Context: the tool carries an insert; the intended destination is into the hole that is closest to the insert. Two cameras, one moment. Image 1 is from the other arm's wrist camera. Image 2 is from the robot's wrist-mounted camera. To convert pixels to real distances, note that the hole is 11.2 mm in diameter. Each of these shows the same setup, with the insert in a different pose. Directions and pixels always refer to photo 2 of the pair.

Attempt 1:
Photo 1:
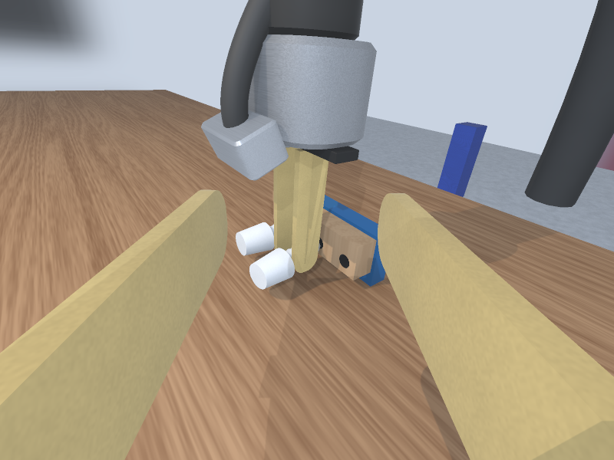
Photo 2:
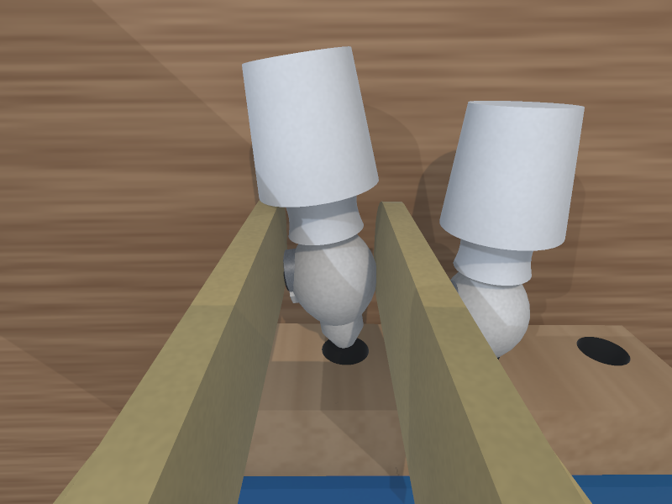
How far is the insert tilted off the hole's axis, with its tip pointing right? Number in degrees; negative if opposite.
9.5
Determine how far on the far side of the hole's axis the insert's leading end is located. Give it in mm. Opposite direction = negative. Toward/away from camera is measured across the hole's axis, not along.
2
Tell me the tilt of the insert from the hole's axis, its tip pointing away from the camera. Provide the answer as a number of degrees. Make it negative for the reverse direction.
0.9

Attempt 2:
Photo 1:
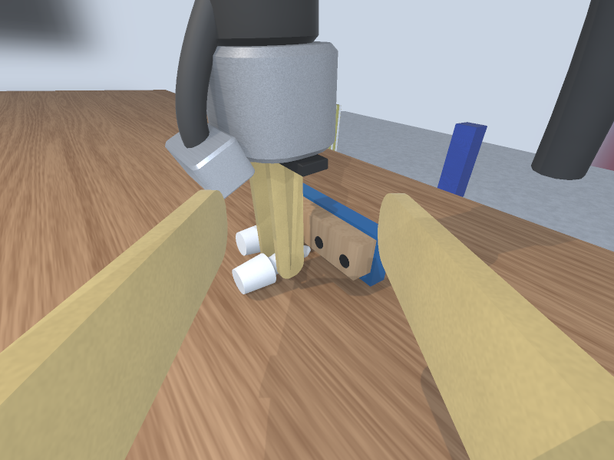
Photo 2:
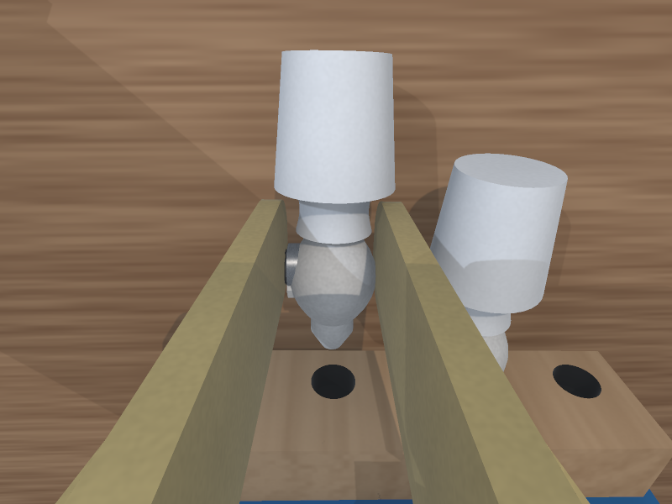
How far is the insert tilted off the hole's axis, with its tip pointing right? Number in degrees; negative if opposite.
0.4
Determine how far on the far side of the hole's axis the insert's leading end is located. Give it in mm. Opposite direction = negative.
2
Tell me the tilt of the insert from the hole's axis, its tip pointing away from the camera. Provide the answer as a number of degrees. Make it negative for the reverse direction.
-6.0

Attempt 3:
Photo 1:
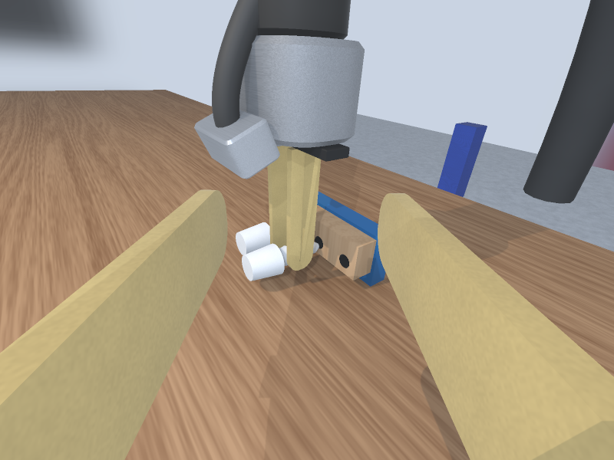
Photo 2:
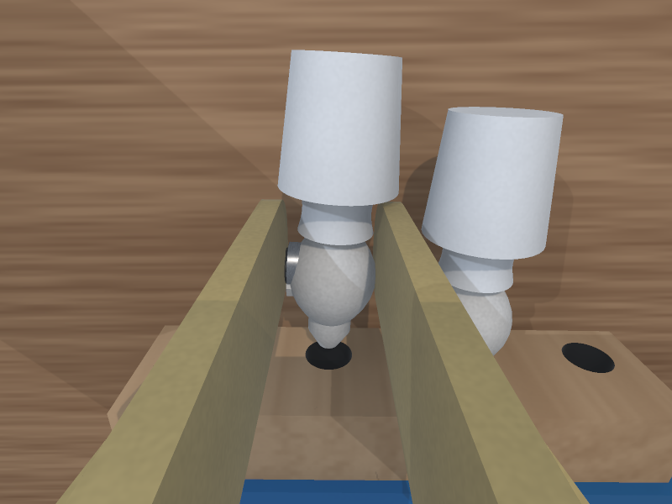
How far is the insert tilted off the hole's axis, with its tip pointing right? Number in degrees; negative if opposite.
-2.3
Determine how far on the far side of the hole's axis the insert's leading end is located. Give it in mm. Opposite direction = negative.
3
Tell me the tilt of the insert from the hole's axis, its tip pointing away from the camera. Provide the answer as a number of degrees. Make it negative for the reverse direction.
0.4

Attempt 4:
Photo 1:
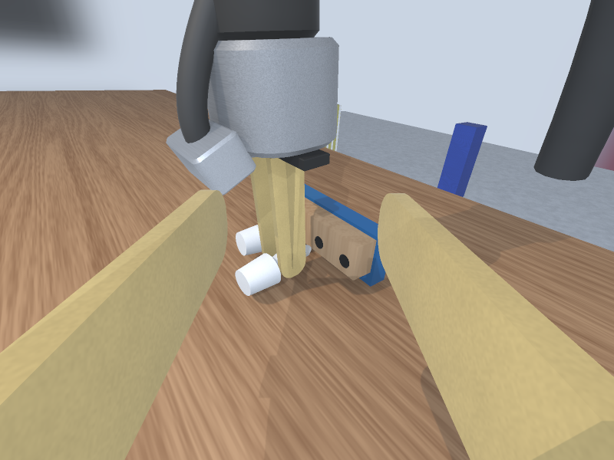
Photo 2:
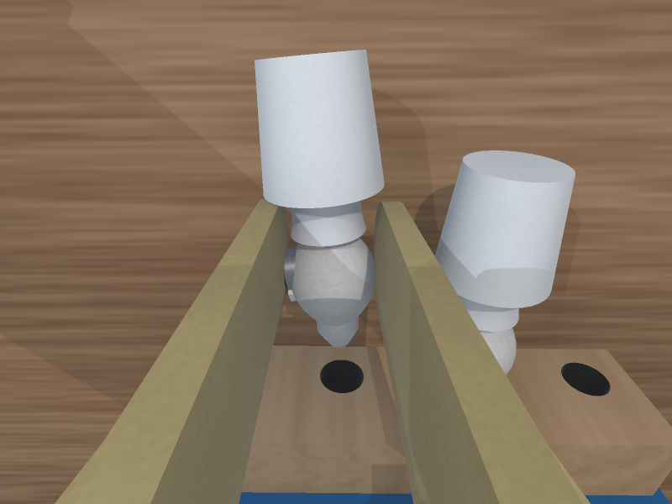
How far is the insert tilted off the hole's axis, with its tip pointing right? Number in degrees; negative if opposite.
6.2
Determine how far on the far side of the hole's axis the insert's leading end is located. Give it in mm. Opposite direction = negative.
1
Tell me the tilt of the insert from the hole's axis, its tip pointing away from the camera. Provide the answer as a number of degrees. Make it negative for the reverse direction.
-3.5
